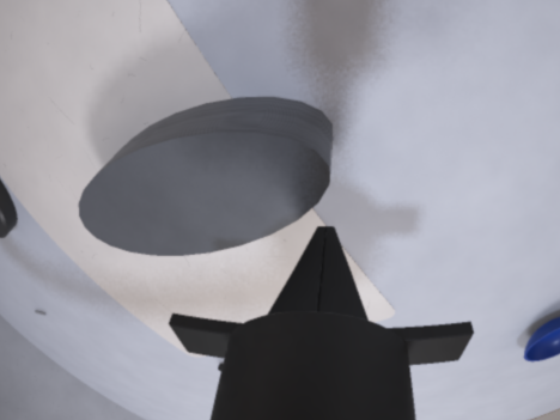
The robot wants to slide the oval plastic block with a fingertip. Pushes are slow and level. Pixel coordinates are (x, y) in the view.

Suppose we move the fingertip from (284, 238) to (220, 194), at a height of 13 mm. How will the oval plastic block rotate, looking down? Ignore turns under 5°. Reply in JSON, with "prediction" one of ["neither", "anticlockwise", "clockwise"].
{"prediction": "neither"}
